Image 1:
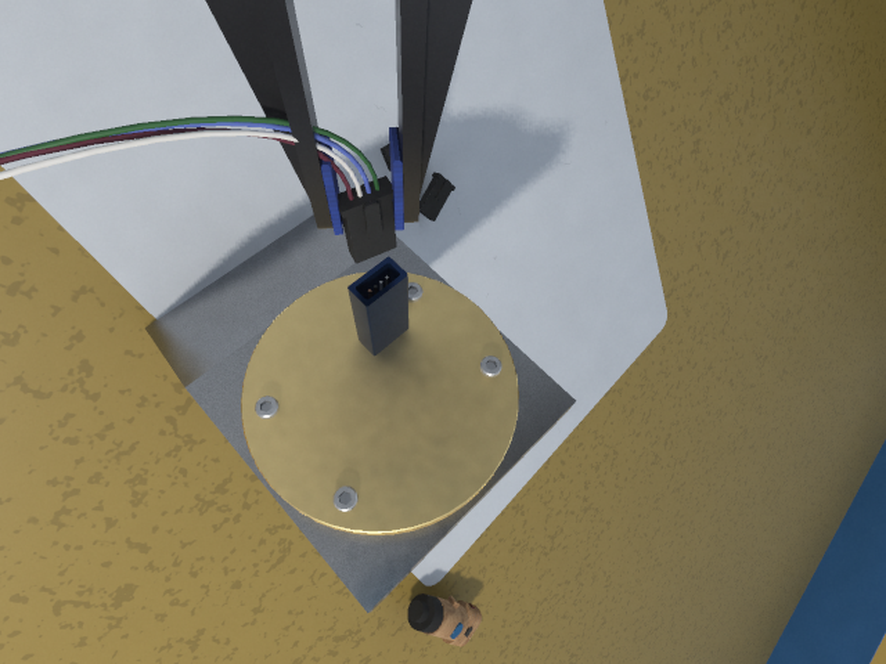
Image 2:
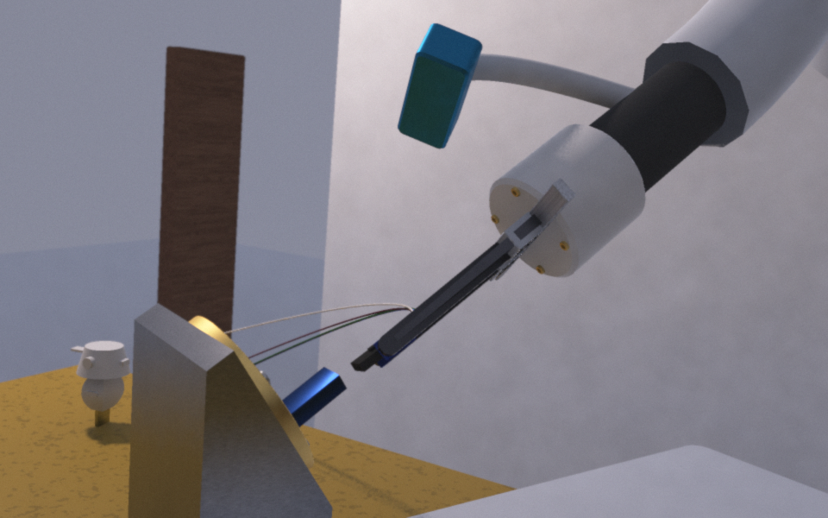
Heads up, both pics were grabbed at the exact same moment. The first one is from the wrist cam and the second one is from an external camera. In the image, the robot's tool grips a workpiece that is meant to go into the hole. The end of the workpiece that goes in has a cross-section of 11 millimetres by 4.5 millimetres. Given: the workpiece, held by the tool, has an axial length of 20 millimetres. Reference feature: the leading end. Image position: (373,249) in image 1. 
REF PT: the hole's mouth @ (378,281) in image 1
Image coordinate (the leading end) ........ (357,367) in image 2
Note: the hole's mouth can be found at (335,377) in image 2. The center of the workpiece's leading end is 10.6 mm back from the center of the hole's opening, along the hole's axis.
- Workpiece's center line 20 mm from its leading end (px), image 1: (364,193)
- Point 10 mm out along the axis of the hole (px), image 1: (375,259)
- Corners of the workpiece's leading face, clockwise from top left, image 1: (348,251), (389,234), (397,247), (356,264)
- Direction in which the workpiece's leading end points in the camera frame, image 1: [-0.02, 0.46, 0.89]
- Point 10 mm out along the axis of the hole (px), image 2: (352,363)
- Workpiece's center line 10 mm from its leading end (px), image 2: (374,354)
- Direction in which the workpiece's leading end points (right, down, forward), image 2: [-0.74, 0.54, -0.40]
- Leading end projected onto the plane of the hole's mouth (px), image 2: (339,382)
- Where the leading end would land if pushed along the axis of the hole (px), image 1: (375,272)

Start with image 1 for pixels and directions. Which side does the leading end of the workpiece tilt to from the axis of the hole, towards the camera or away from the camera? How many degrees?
Towards, 1.7 degrees

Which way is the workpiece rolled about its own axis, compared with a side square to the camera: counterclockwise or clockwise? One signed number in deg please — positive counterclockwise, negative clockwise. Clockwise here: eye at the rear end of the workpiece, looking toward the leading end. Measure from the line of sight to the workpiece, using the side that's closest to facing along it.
17.5

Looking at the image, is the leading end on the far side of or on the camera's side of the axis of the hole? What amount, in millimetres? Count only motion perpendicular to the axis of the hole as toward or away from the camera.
Far side, 3 mm

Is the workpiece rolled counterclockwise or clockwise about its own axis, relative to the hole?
Clockwise

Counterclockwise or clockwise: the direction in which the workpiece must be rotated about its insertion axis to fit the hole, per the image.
counterclockwise

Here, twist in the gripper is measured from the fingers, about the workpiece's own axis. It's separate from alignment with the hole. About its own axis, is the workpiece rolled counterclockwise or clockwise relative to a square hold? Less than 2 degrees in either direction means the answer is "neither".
Counterclockwise

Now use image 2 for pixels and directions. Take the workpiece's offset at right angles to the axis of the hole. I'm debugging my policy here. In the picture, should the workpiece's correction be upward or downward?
Upward
